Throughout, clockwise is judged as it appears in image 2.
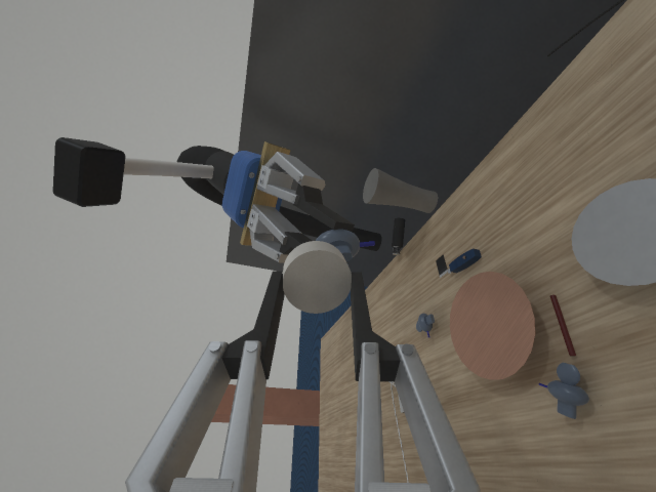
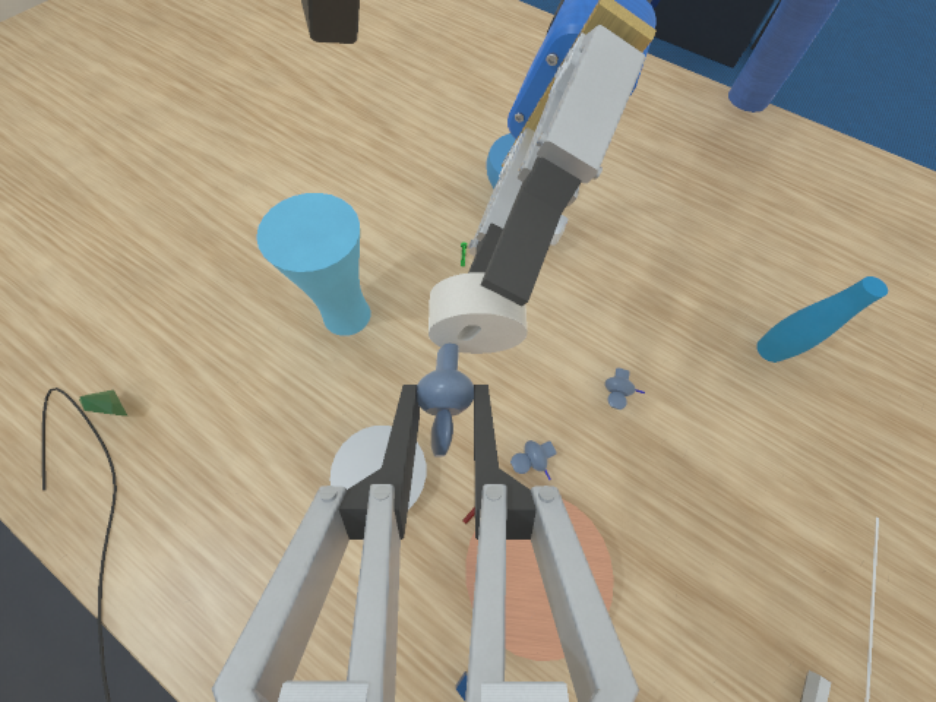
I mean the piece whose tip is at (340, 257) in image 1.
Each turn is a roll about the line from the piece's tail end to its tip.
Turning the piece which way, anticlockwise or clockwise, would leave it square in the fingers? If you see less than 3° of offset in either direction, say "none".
anticlockwise
